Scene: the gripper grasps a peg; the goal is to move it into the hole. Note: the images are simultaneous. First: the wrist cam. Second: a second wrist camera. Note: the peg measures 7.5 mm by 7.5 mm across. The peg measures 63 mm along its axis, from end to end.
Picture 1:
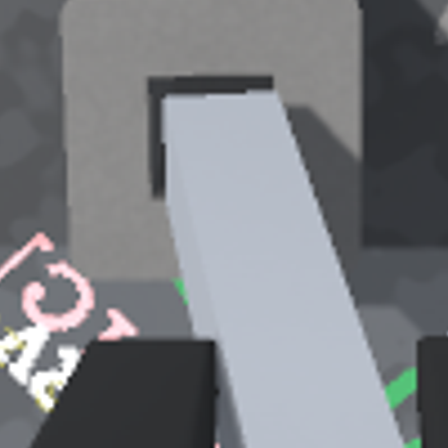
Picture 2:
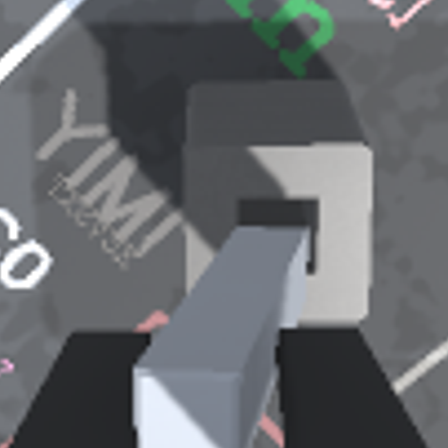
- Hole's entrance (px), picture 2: (277, 236)
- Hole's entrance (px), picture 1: (211, 138)
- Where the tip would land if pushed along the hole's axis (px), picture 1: (223, 124)

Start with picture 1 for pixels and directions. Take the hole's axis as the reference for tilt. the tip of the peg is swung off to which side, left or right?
left

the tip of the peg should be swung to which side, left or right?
right
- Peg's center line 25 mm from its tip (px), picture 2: (246, 310)

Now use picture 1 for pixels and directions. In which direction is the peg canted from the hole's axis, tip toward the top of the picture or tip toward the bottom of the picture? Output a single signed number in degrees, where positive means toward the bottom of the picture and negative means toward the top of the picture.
-7
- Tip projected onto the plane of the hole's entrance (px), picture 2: (270, 244)
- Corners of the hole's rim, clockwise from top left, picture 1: (148, 78), (273, 75), (274, 197), (151, 199)

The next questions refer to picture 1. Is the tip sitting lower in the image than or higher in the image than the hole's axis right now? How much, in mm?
1.0 mm higher

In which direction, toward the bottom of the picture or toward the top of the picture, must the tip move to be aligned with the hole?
Down
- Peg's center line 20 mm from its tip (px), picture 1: (254, 265)
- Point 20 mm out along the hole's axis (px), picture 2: (285, 295)
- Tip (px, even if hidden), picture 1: (220, 145)
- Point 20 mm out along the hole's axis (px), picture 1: (200, 214)
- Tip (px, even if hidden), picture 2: (272, 261)

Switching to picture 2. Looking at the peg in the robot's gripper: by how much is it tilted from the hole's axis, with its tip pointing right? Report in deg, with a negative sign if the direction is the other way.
6

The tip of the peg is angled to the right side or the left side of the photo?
It is angled to the right side.
